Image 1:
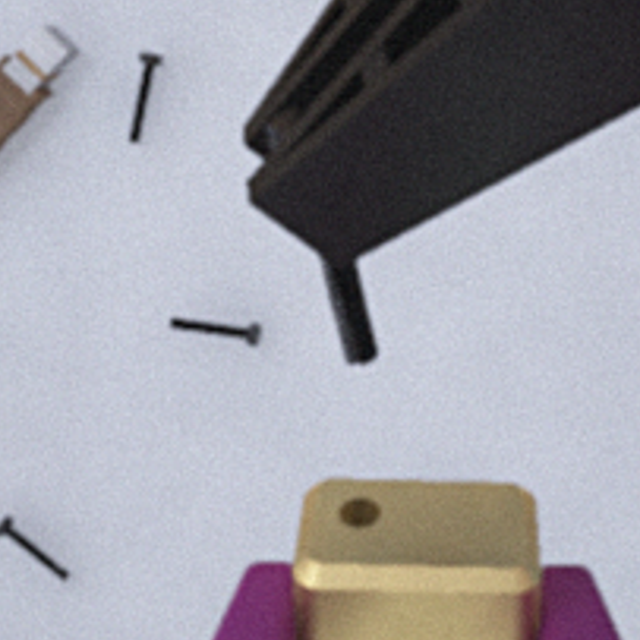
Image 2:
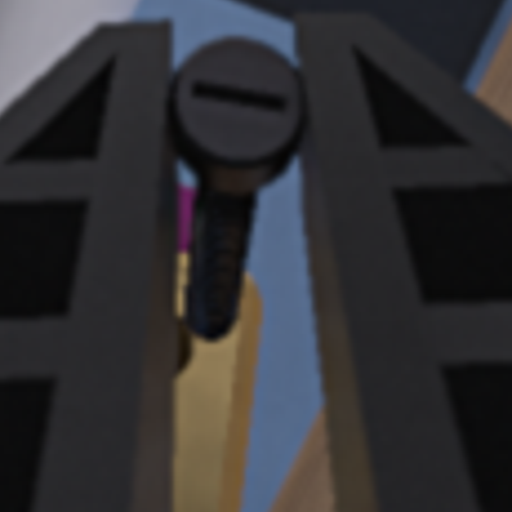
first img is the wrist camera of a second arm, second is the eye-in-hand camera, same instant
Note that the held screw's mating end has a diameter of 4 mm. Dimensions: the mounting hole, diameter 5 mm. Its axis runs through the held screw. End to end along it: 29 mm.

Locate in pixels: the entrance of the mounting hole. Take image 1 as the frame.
[359, 512]

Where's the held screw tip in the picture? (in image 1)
[362, 356]

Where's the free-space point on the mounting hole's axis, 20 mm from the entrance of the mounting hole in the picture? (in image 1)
[356, 369]

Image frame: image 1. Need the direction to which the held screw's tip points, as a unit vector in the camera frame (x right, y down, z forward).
[0.18, 0.89, 0.42]

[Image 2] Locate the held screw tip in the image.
[210, 312]

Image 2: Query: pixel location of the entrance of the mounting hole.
[163, 344]

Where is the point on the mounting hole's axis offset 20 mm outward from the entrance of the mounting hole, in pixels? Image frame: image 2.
[159, 295]

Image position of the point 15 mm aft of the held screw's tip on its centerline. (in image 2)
[223, 214]

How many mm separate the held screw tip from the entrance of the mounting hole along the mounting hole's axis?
19 mm

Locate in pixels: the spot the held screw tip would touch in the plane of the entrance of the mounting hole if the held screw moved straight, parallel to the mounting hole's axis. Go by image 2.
[206, 357]

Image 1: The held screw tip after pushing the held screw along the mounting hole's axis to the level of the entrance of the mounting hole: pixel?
[364, 491]

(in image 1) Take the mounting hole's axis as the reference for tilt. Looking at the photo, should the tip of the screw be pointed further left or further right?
It should be pointed further left.

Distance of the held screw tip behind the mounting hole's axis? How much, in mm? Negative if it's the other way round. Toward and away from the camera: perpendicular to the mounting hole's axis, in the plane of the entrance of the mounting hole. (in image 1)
+3

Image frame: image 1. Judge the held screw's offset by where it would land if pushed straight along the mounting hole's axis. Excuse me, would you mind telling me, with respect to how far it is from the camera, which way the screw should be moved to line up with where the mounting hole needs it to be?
Nearer the camera

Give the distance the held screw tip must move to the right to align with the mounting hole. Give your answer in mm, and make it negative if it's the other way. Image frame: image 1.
-1

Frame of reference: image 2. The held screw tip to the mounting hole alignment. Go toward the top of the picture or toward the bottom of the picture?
up
